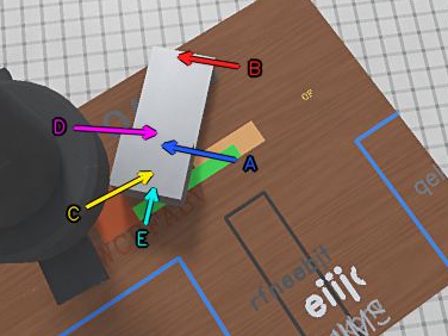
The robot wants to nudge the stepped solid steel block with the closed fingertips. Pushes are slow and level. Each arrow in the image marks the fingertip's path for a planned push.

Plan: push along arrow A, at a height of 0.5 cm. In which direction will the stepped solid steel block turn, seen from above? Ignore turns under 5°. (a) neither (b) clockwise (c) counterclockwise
a

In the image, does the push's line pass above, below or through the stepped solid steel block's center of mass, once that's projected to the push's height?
Through it

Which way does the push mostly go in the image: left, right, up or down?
left
